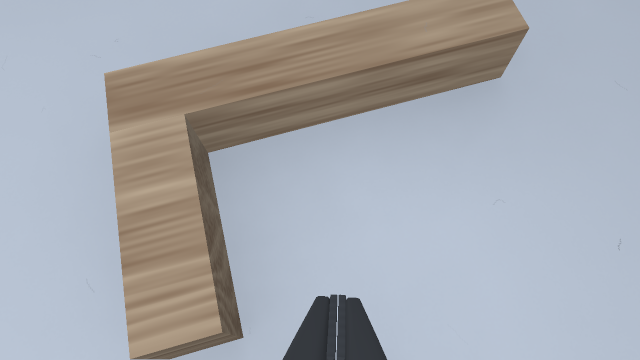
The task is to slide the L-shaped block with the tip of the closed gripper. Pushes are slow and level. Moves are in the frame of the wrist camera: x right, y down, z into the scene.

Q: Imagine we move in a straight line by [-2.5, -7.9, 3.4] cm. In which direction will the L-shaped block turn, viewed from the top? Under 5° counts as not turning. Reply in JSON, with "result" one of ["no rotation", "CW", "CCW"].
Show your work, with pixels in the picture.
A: The push goes from [337, 326] to [248, 17].
In the picture, it goes mostly up.
The center of mass is at [277, 122]. Projected to the push's height, it's at [275, 111].
The push's line passes through the center of mass.
Pushing up, through the center of mass, slides it with almost no turn.
Answer: {"result": "no rotation"}
